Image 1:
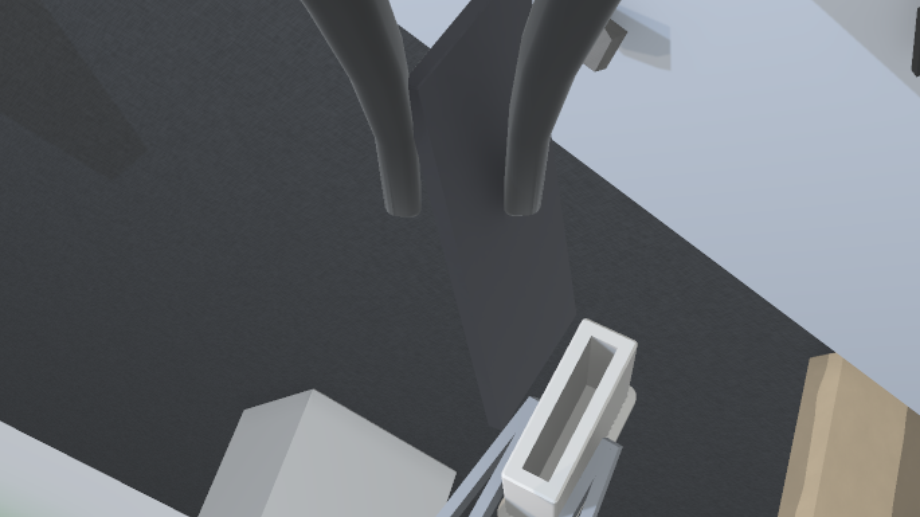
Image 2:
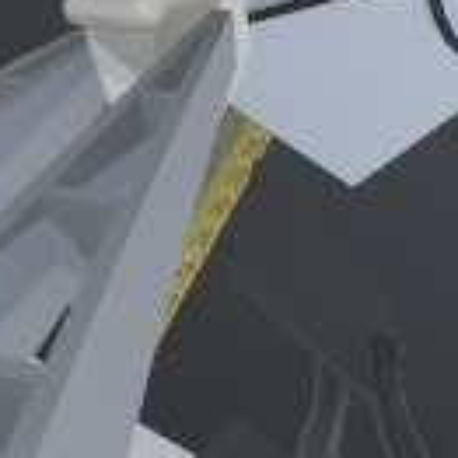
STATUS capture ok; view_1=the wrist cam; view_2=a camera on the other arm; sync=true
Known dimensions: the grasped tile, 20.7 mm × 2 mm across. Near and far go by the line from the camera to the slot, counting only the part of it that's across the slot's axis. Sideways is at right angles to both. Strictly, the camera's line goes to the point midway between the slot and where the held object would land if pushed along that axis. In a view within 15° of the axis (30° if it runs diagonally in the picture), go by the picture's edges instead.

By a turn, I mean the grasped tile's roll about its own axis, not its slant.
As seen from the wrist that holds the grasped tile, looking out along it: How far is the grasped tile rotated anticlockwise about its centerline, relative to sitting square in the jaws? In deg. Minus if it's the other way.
-31
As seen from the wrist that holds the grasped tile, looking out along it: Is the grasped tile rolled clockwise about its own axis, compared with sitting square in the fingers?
yes
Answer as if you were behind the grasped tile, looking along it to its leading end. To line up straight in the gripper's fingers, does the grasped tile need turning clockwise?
no
